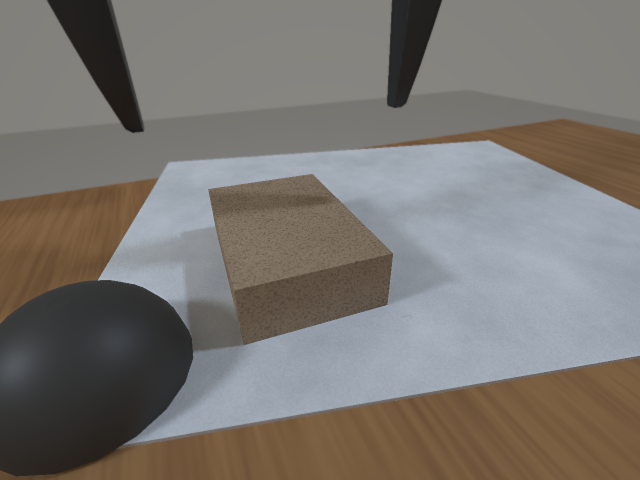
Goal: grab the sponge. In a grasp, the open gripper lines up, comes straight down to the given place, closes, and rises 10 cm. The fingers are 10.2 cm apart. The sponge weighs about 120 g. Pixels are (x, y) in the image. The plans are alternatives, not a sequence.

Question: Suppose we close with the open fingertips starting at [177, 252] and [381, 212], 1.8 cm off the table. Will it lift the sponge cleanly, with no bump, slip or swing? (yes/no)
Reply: yes

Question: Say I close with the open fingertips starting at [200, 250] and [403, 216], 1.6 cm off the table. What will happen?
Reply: It's held firmly, and lifts cleanly.

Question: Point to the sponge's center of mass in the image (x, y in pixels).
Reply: [286, 239]

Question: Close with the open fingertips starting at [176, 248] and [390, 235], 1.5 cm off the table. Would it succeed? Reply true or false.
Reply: true

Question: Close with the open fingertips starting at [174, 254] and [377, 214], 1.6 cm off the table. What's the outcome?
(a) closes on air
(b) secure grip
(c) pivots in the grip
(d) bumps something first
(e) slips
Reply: b

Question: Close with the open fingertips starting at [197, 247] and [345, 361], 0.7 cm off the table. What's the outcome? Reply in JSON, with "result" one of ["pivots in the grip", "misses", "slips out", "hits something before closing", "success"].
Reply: {"result": "slips out"}

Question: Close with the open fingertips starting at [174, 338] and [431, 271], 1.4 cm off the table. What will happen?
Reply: A finger hits the dome on the way in.

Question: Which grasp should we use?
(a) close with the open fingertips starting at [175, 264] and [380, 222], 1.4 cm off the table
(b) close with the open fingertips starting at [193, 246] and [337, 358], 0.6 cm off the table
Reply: (a)

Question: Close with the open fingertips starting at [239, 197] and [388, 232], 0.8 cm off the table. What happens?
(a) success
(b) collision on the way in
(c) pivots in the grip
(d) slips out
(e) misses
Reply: d

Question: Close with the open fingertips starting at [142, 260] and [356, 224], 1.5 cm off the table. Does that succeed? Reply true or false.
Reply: true
